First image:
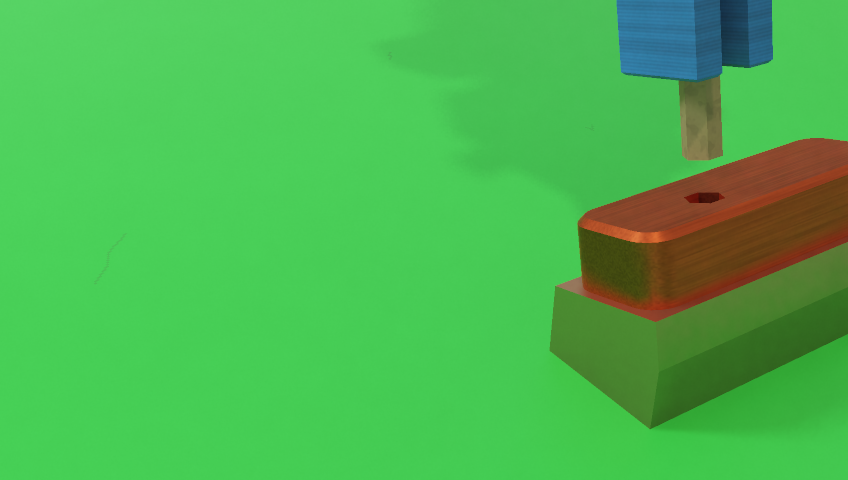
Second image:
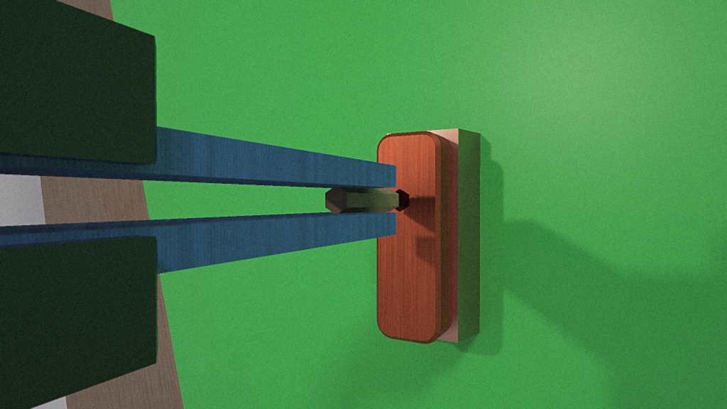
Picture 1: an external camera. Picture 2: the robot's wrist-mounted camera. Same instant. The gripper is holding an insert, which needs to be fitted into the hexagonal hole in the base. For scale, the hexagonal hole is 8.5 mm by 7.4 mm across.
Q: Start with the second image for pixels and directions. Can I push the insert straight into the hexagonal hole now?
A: Yes. It's lined up and straight, so push it straight in.
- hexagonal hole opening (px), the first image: (704,197)
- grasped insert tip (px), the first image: (702,155)
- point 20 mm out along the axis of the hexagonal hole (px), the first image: (699,102)
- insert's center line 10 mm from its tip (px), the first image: (700,107)
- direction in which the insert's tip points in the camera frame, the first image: [0.12, 0.94, 0.31]
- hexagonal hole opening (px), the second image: (399,200)
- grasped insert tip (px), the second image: (389,200)
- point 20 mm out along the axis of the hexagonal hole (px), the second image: (375,200)
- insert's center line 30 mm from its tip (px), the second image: (345,200)
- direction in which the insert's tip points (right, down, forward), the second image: [0.48, -0.01, 0.88]
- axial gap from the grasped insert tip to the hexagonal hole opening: 9 mm
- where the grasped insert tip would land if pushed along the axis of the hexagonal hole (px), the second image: (399,200)
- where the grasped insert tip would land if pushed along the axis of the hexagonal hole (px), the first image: (704,197)
